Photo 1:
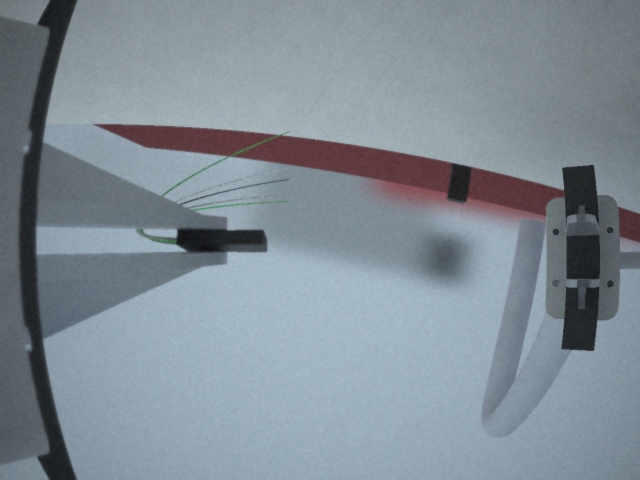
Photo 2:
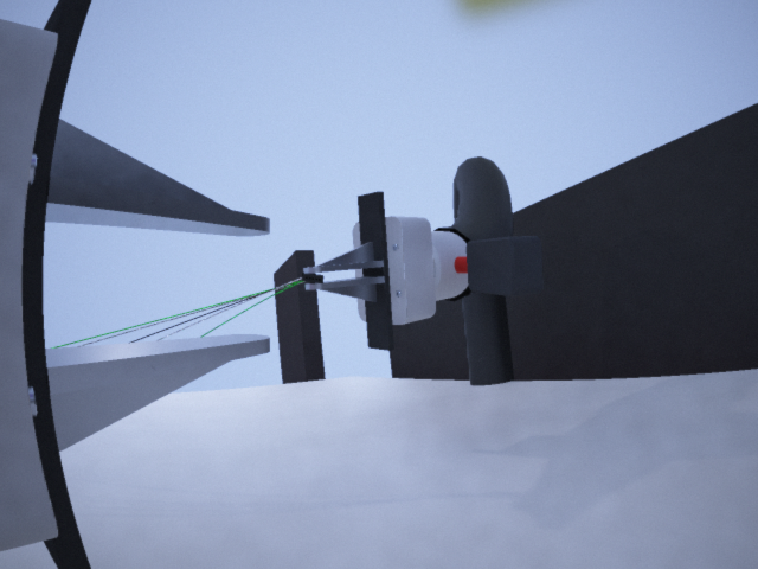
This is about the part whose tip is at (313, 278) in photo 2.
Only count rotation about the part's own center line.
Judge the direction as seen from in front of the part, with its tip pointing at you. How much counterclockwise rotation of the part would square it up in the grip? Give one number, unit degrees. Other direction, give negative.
+11.7
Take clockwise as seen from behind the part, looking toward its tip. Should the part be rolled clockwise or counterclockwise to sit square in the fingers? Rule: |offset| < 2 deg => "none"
clockwise
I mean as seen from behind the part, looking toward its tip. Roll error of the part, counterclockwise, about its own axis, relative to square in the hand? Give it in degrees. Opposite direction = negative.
+11.7
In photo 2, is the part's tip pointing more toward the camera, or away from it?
toward
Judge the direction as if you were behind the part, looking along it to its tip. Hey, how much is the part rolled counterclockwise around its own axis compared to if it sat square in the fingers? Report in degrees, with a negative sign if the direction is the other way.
+11.7
